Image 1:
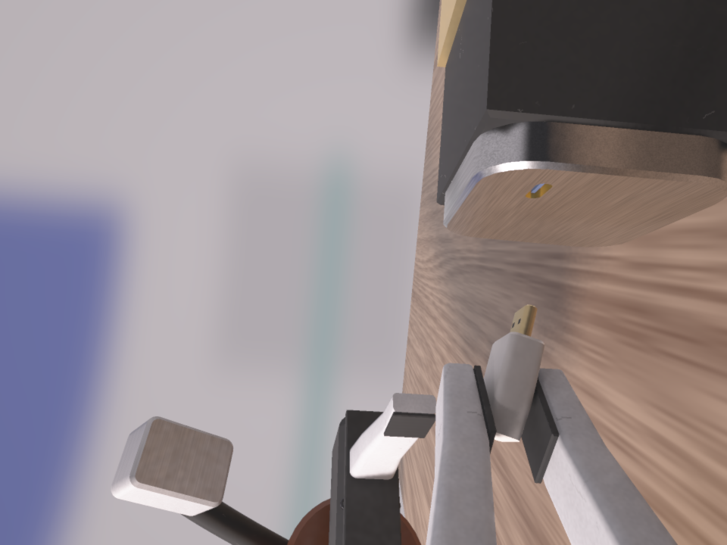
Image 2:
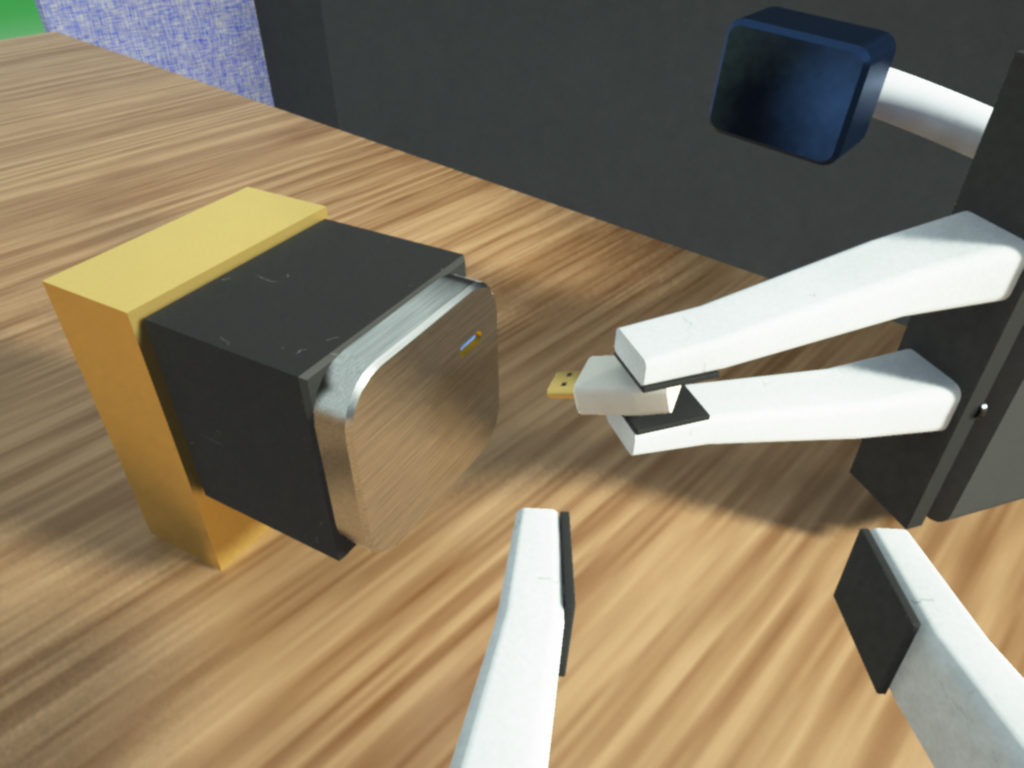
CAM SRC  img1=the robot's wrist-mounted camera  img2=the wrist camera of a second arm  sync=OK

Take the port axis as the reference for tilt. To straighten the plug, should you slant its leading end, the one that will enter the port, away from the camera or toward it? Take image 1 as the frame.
toward

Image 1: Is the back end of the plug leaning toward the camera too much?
Yes

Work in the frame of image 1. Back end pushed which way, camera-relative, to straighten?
Away from the camera.

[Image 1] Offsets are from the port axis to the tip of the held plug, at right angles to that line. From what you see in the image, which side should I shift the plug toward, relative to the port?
The right

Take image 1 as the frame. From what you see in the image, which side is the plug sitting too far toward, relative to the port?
The left

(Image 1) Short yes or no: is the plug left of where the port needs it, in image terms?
Yes

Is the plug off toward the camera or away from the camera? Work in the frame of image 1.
away from the camera

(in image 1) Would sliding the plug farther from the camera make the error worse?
Yes

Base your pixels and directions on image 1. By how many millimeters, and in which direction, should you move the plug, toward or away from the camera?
5 mm toward the camera

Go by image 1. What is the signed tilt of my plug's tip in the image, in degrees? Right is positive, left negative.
11°

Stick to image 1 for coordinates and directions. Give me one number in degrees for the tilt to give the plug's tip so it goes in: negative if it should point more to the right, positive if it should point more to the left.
+11°

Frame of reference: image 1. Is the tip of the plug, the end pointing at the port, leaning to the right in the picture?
Yes
